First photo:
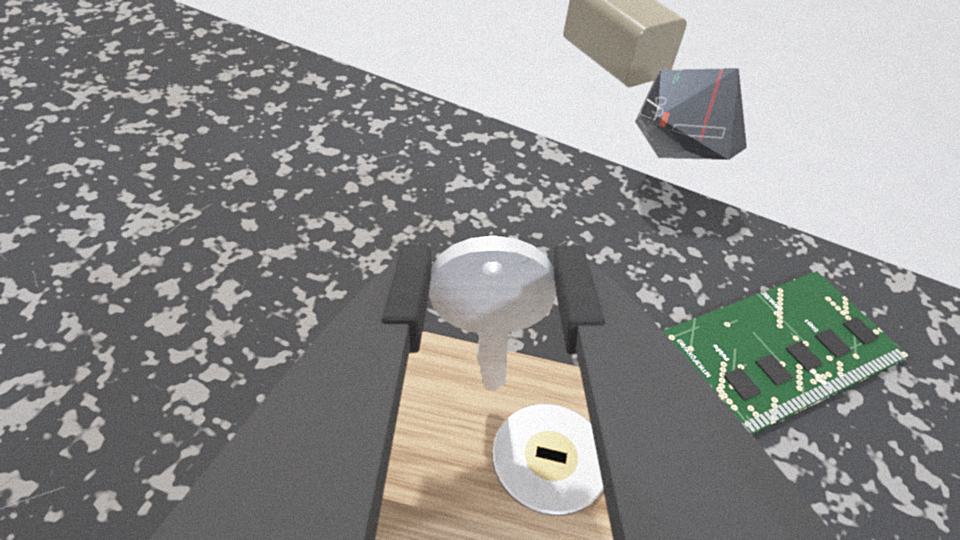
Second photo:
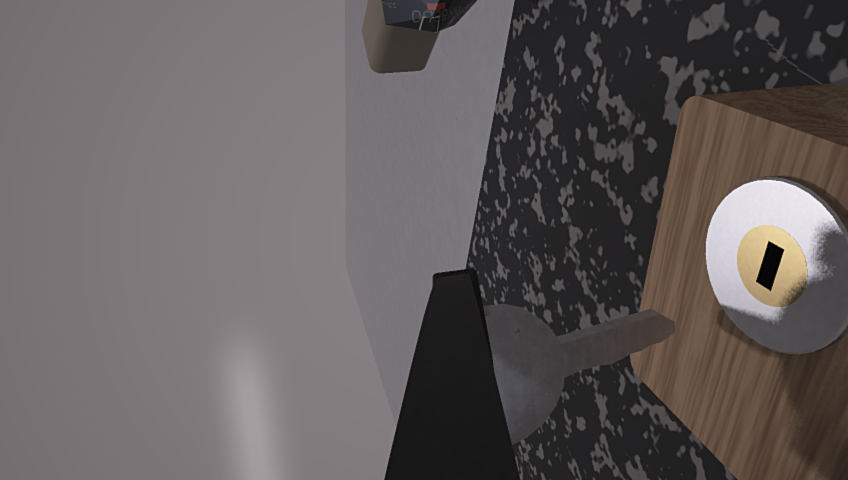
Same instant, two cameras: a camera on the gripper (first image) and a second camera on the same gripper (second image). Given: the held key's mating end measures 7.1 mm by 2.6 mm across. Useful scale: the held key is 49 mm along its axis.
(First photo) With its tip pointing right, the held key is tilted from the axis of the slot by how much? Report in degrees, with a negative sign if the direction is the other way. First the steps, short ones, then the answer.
Tip at (491, 385)
30 mm back along its center line: (492, 306)
If it were straight, that would be at (505, 308)
The difference has a component of 13.5 px left
At about 4.72 px/mm, that's 13.5 / 4.72 = 2.9 mm
Its tail end leans asin(2.9 / 30) = 6° that way, so its tip points right
Answer: 6
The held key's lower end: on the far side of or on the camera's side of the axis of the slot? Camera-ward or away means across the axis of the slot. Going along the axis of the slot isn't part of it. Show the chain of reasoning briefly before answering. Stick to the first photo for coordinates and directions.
The first photo: tip at (491, 385), slot at (551, 455)
The second photo: tip at (670, 324), slot at (769, 266)
Let g be the gap along the axis, d the offset away from the first photo's camera, and s the offset to the right in the first photo
s ≈ -18.3 mm
In the first photo it looks 9.8 mm out along the axis: 0.48 g + 0.87 d + 0.1 s = 9.8
In the second photo it looks 18.2 mm out along the axis: 0.7 g + 0.53 d - 0.47 s = 18.2
Solving: g = 6.2 mm, d = 10.0 mm
Answer: far side
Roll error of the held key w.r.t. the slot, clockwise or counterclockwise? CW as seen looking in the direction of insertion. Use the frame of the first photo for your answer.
counterclockwise
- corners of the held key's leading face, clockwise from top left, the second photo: (665, 316), (674, 321), (675, 332), (665, 326)
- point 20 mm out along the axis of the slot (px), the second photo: (663, 287)
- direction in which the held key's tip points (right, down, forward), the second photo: [0.94, -0.23, 0.24]
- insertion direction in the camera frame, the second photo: [0.95, -0.14, 0.28]
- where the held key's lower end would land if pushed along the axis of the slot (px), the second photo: (696, 318)
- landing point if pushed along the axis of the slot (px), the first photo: (488, 398)
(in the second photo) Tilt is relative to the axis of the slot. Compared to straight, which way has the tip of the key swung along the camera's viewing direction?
Toward the camera
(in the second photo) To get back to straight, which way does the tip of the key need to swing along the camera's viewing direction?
Away from the camera
